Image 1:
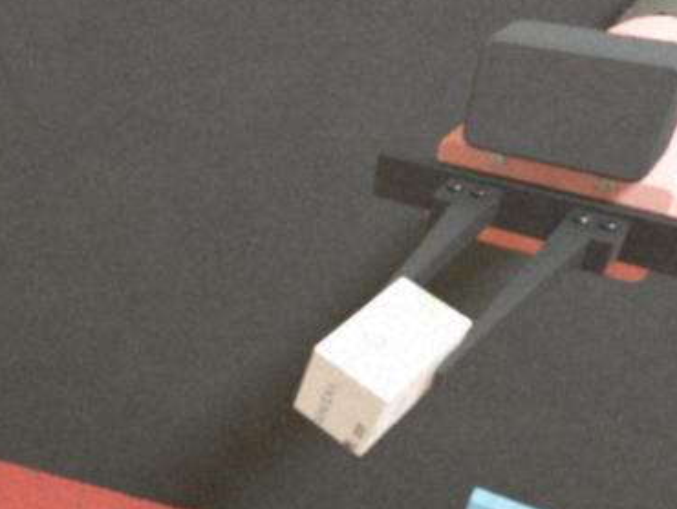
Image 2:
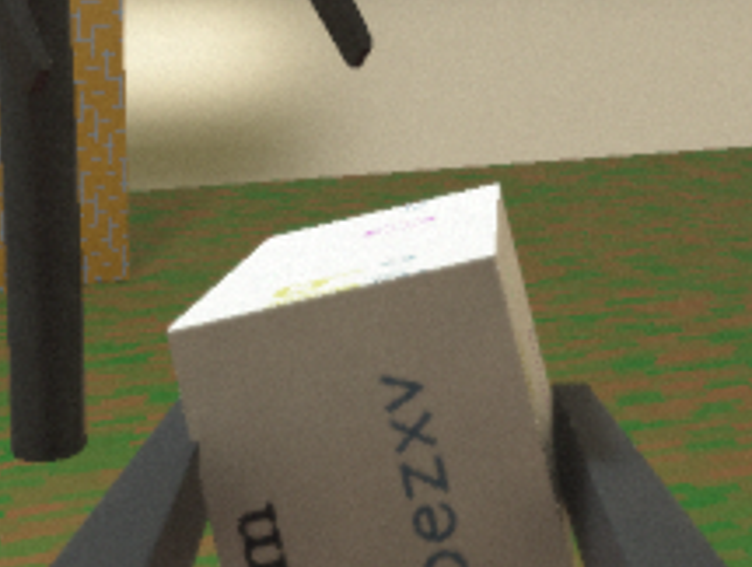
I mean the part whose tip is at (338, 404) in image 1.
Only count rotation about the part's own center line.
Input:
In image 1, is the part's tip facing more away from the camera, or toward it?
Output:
Toward
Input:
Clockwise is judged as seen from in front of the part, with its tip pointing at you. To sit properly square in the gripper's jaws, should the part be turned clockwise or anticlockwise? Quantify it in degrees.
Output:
Anticlockwise, 14°
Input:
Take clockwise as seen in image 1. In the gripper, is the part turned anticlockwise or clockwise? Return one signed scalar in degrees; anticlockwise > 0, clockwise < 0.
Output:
-14
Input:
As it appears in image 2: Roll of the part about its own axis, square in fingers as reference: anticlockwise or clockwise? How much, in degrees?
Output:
Anticlockwise, 14°
